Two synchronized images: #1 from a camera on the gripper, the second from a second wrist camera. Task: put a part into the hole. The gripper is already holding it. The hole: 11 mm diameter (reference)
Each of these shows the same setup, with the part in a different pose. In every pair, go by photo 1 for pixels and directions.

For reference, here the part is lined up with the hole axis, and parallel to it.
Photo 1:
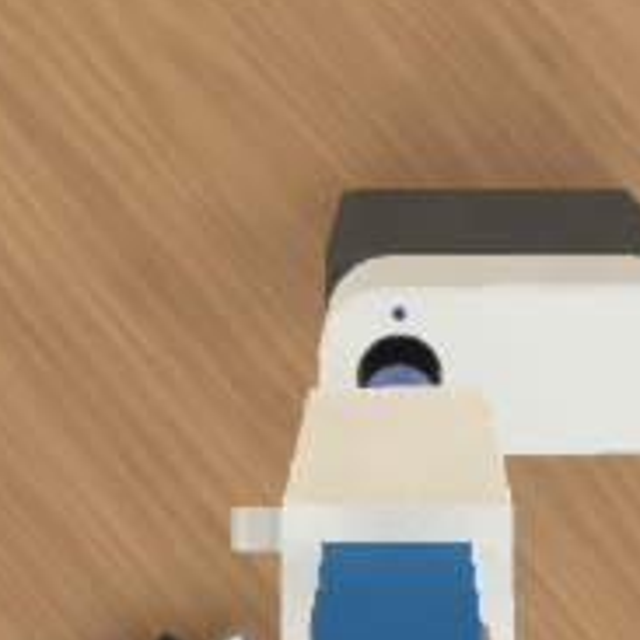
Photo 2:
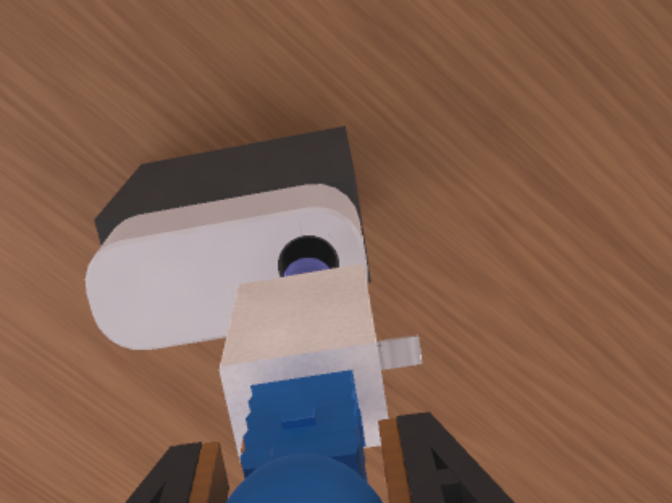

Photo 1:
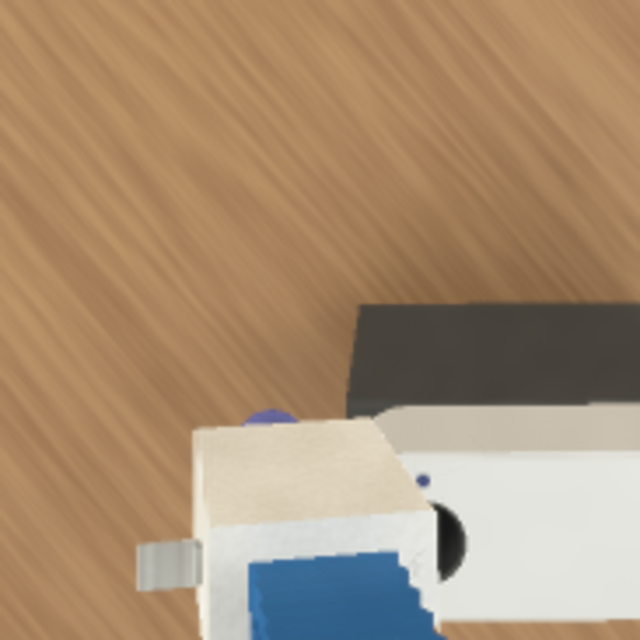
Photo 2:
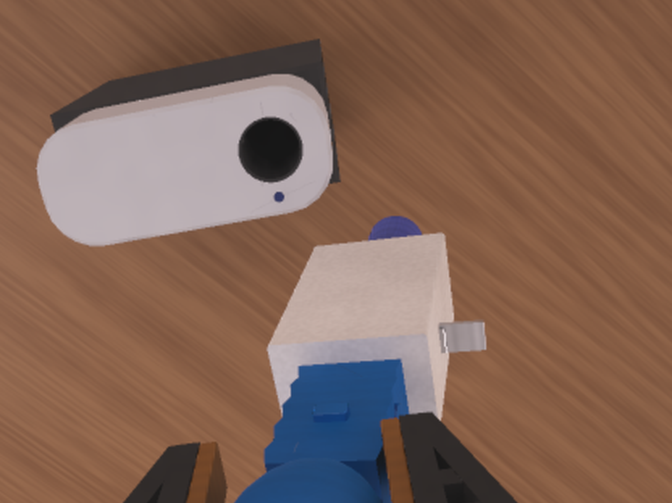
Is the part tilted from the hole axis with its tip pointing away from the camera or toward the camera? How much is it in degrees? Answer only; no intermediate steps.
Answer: 5.8° away
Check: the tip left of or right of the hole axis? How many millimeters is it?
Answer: 22 mm left
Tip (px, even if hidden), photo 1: (269, 446)
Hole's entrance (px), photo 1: (423, 543)

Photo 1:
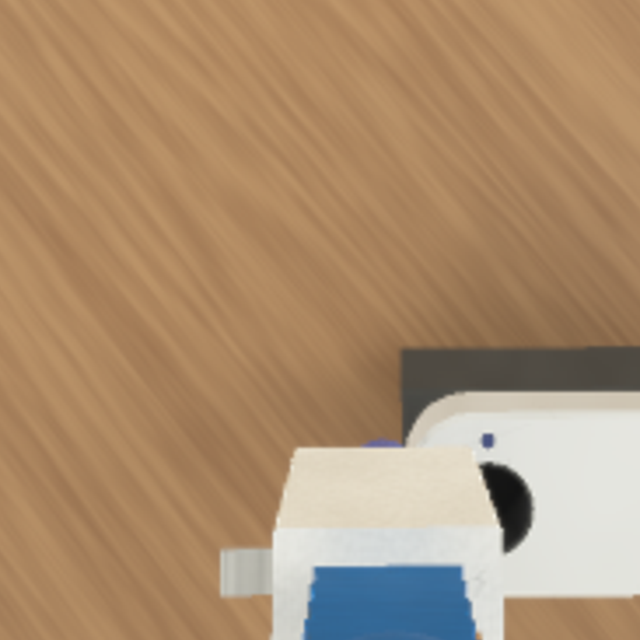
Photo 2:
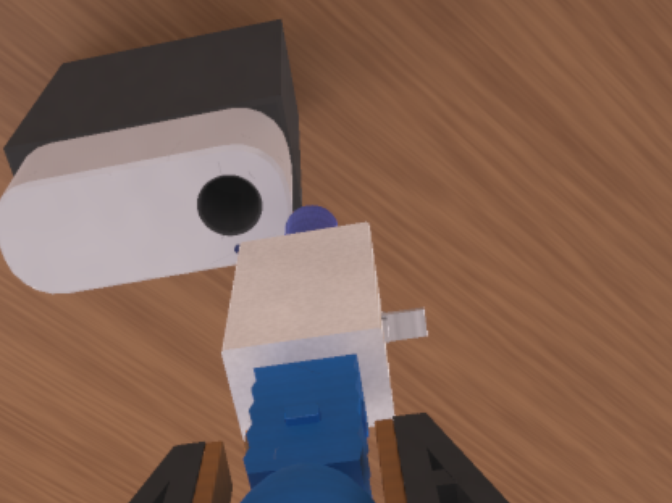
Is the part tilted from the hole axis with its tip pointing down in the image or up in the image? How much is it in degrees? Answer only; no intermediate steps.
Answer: 2.1° up
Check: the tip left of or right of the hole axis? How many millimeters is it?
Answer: 14 mm left
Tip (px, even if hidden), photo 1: (382, 476)
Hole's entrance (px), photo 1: (489, 509)

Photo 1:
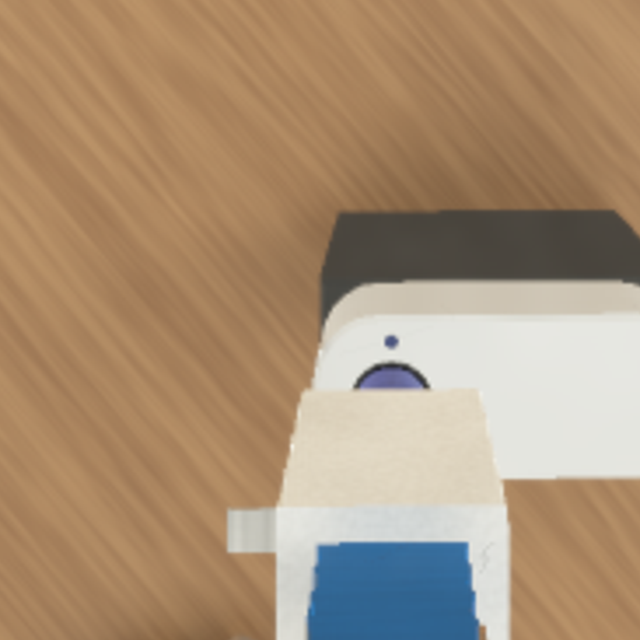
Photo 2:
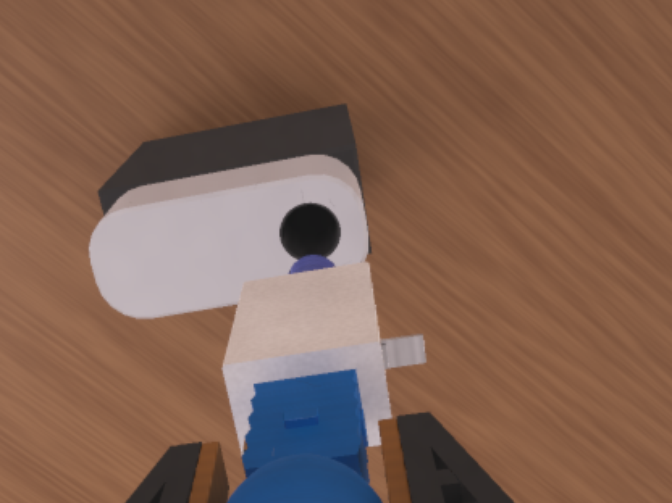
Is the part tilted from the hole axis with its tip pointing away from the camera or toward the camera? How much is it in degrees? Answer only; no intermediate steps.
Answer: 0.3° away
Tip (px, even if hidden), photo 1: (391, 403)
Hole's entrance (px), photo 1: (391, 403)
